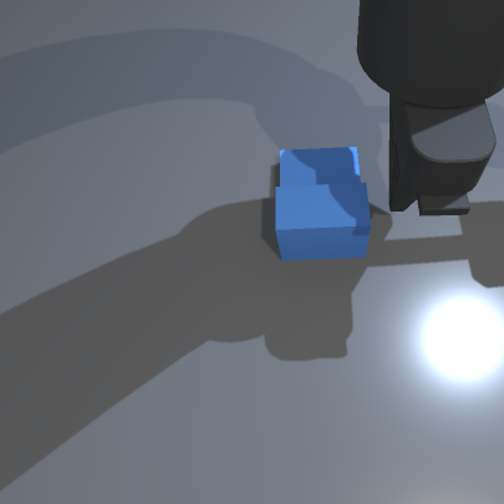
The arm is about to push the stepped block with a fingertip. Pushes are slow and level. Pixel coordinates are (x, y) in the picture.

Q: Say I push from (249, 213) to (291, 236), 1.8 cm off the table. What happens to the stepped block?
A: It slides, and turns counterclockwise by about 15° (seen from above).

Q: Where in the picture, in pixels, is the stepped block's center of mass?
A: (321, 206)

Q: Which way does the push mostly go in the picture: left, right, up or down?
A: right
